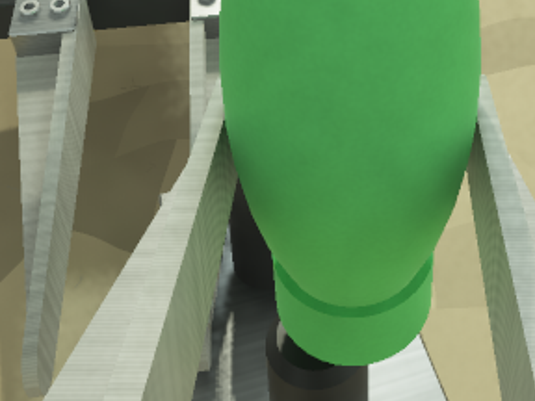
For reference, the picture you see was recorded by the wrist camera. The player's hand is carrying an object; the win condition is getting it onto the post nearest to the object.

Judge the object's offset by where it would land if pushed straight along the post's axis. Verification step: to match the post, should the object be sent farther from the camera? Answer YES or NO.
NO

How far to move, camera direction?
3 mm toward the camera.

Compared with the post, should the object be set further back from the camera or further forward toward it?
Further forward

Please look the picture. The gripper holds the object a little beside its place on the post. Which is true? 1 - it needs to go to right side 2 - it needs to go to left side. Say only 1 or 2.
2

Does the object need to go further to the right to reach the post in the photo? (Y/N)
N

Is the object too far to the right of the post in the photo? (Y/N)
Y

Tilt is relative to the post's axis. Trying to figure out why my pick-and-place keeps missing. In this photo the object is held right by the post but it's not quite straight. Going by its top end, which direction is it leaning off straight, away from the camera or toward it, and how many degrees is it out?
Toward the camera, 4°

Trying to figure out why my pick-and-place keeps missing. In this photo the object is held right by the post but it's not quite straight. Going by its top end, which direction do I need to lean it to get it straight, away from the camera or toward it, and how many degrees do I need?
Away from the camera, 4°

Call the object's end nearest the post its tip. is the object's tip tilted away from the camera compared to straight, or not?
yes
